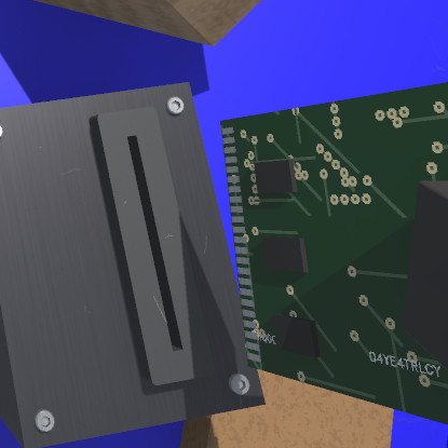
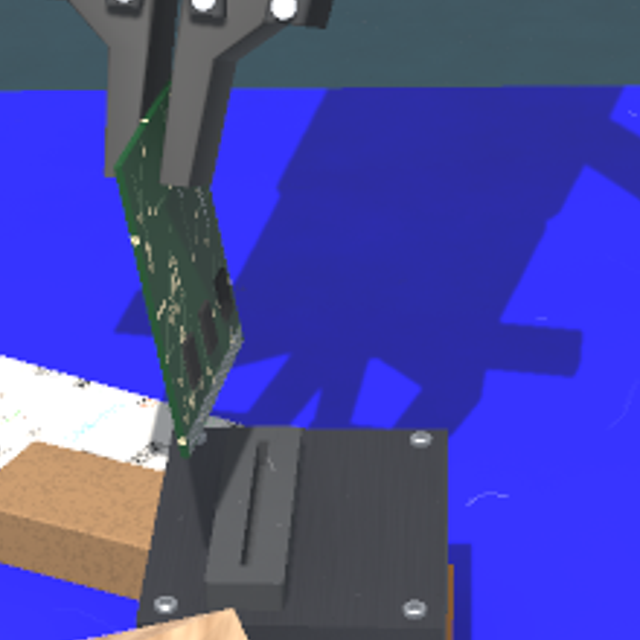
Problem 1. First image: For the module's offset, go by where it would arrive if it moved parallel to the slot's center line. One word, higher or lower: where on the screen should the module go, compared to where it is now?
lower
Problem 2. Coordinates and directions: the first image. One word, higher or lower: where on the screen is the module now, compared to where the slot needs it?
higher
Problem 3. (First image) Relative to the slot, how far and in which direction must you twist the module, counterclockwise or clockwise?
Twist it 8.2° counterclockwise.
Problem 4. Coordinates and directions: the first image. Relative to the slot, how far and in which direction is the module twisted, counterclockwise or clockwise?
It's twisted 8.2° clockwise.
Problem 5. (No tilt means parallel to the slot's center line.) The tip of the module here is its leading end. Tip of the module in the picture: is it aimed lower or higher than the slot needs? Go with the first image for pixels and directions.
lower
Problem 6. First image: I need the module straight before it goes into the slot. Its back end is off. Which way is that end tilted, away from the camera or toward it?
Away from the camera.
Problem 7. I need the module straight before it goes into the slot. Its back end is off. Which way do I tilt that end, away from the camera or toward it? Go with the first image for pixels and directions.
Toward the camera.
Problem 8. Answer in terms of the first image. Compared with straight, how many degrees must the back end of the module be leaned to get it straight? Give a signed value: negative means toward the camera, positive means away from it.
-9.0°
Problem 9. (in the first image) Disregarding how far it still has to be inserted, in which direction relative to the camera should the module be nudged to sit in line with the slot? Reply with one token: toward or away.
toward
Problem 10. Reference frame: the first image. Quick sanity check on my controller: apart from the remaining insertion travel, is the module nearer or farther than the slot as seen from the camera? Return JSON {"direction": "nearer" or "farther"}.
{"direction": "farther"}
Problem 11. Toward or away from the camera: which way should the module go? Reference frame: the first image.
Toward the camera
